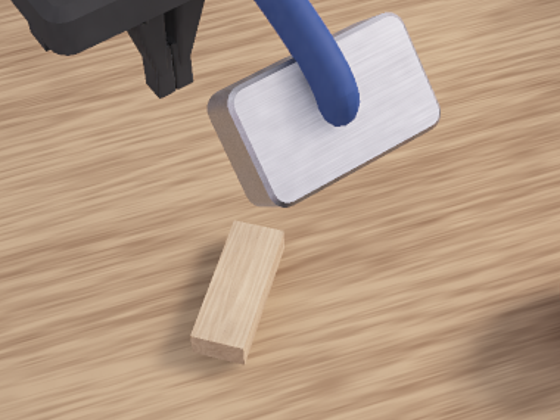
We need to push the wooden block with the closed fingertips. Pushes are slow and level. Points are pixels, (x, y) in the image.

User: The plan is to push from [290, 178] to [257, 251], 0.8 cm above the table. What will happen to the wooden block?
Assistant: It slides along with almost no turn.
